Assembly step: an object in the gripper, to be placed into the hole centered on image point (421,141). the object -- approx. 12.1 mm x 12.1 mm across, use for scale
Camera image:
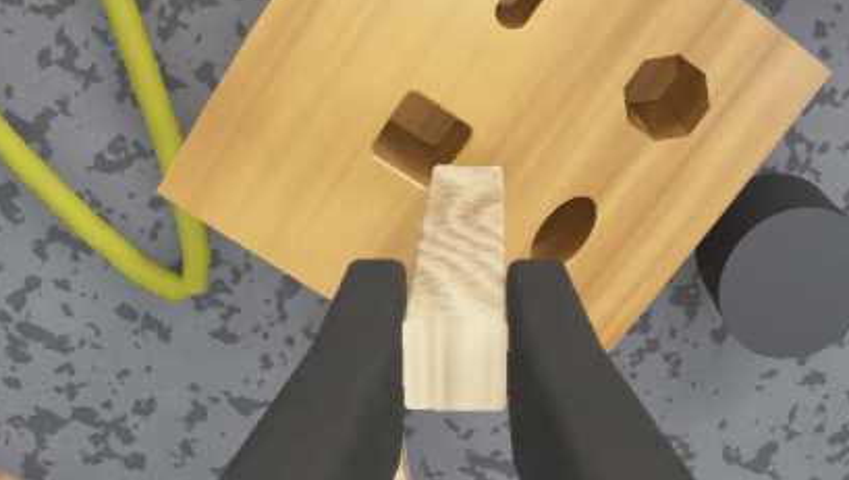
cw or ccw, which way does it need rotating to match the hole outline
cw
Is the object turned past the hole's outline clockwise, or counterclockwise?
counterclockwise
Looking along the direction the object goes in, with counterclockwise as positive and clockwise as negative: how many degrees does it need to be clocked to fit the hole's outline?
-34°
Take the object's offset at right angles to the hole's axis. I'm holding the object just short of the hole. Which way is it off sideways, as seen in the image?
Right.
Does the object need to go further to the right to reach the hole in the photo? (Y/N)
N
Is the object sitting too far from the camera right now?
Yes
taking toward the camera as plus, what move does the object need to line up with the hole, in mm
+8.2 mm
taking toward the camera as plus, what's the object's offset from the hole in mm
-8.2 mm
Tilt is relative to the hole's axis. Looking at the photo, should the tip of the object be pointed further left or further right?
It should be pointed further left.
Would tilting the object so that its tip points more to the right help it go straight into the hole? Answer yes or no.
no
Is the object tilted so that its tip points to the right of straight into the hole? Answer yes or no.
yes
